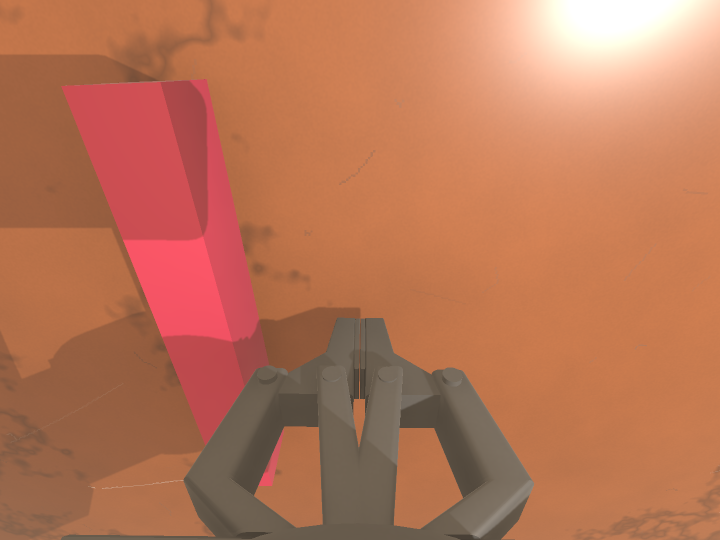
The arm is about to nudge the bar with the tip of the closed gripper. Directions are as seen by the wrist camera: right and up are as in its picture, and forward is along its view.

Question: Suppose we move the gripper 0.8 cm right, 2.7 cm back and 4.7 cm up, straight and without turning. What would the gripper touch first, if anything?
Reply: Nothing
